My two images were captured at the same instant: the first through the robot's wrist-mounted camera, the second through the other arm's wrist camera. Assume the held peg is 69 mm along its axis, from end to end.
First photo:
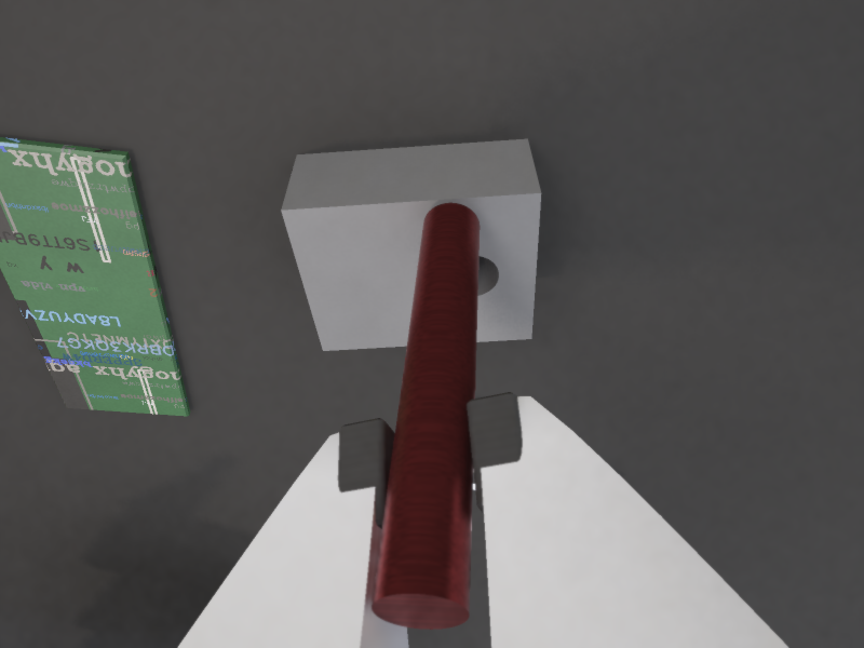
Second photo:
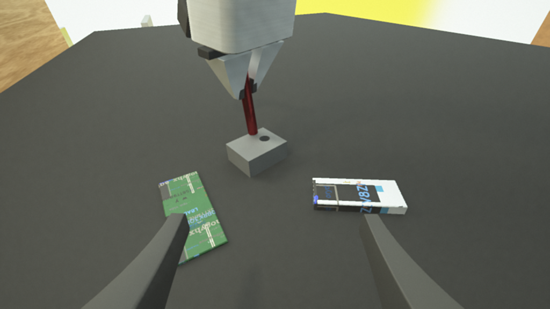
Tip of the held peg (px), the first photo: x=451, y=226
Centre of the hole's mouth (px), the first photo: x=471, y=276
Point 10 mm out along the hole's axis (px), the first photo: x=474, y=310
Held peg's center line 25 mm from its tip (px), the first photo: x=443, y=321
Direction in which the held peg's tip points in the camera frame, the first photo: [0.07, -0.72, 0.70]
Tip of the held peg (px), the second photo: x=253, y=132
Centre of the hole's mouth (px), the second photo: x=264, y=138
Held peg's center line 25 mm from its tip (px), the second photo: x=249, y=111
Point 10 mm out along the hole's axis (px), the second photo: x=264, y=130
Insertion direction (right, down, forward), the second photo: [0.03, 0.80, 0.59]
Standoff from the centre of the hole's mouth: 0.0022 m
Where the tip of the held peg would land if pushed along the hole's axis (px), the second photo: x=253, y=134
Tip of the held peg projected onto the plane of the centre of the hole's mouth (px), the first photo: x=451, y=219

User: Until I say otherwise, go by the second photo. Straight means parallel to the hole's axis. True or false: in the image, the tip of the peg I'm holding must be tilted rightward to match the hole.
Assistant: False

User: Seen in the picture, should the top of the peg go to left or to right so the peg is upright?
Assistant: right

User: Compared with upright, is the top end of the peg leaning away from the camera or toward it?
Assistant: toward

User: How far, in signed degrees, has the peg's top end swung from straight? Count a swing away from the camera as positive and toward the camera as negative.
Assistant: -3°

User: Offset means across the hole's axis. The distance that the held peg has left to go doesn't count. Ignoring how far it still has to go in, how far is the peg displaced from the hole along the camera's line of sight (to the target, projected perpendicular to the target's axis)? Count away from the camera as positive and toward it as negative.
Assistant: +9.9 mm

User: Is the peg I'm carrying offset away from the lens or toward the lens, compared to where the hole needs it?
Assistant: It's offset away from the lens.
